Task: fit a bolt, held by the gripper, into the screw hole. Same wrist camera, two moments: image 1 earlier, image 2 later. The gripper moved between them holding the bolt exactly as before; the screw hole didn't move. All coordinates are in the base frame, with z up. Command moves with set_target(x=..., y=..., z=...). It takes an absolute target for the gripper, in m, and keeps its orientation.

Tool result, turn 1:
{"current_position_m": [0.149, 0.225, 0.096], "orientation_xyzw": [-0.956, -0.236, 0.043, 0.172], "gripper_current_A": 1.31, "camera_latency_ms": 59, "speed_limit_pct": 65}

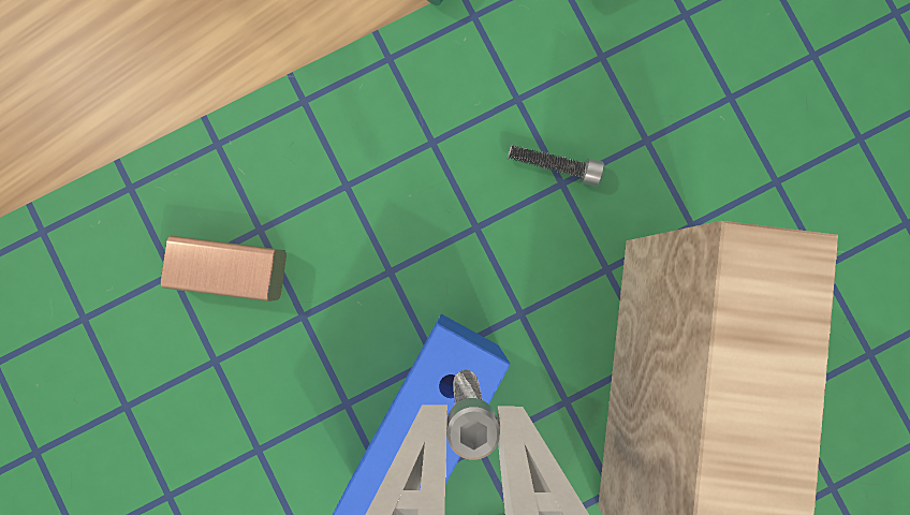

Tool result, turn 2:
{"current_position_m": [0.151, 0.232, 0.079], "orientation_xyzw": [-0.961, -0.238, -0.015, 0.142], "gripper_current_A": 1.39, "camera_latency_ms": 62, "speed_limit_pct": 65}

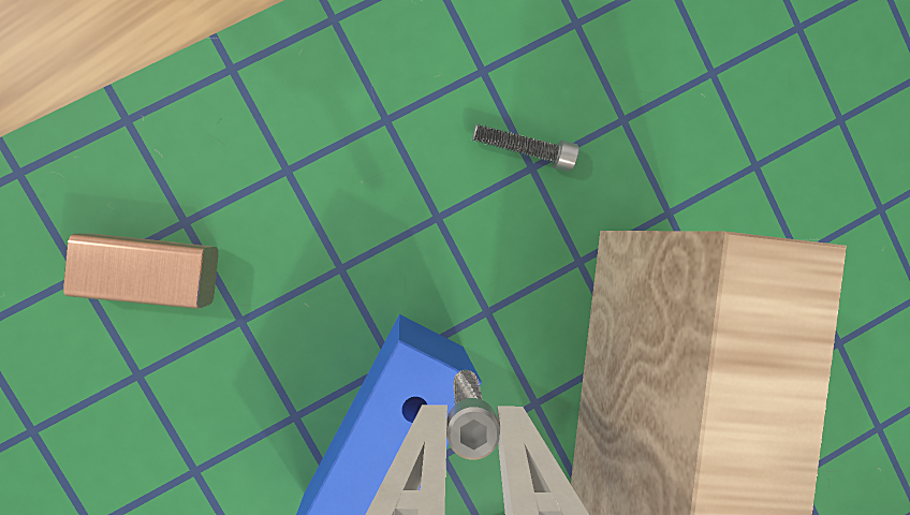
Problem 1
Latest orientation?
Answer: [-0.961, -0.238, -0.015, 0.142]
